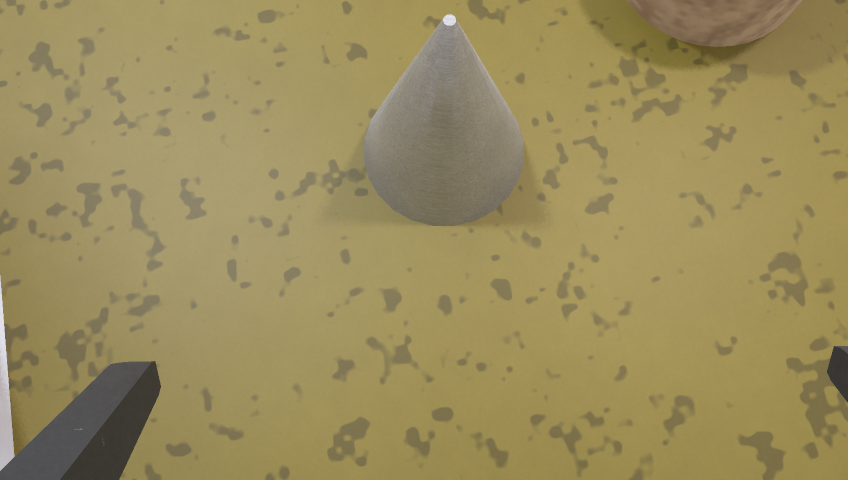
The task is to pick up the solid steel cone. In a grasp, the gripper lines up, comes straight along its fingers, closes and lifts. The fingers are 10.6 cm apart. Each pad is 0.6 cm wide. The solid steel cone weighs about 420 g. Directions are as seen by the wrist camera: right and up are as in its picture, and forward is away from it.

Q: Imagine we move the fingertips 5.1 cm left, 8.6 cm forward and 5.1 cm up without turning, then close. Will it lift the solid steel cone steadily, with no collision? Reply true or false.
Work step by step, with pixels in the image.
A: Open fingertips: (100, 135) and (470, 126)
Their height above the table: 2.6 cm
Way in: a finger hits the solid steel cone at (474, 131).
Answer: false
